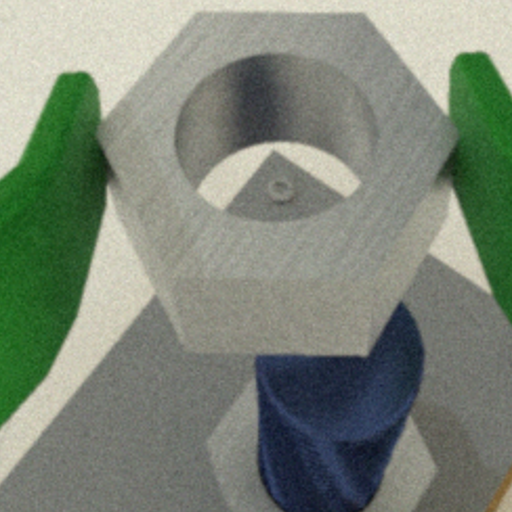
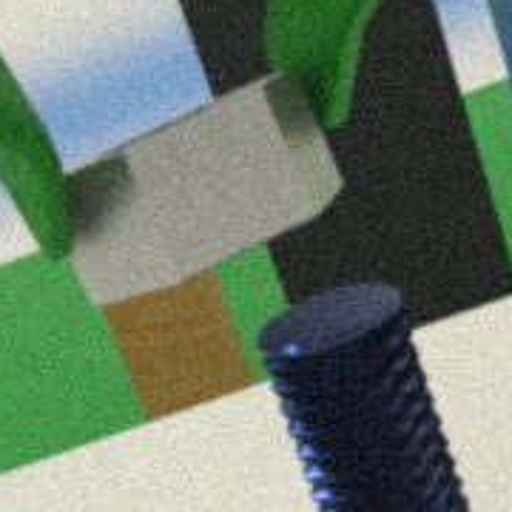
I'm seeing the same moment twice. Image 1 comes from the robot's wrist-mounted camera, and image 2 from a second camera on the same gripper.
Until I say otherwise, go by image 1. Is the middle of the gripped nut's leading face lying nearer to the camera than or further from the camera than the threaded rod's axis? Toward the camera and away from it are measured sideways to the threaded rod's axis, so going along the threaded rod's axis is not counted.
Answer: Further
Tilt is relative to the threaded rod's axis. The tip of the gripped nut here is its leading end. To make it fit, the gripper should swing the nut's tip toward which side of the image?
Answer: Left
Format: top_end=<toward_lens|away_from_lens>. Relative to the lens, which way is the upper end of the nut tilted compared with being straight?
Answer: top_end=away_from_lens
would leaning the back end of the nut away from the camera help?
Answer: no
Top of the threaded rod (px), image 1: (340, 350)
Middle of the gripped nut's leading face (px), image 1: (280, 218)
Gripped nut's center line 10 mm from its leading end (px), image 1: (277, 157)
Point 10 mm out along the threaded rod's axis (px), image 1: (347, 316)
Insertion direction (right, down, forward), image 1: [0.01, 0.55, 0.83]
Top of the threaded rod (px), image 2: (325, 314)
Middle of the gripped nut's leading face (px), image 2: (220, 246)
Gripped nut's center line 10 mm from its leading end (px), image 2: (181, 158)
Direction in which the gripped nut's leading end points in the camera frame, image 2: [0.41, 0.88, 0.24]
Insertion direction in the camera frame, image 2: [0.35, 0.87, 0.36]
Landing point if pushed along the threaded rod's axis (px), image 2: (247, 319)
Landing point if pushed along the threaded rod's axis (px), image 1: (279, 252)
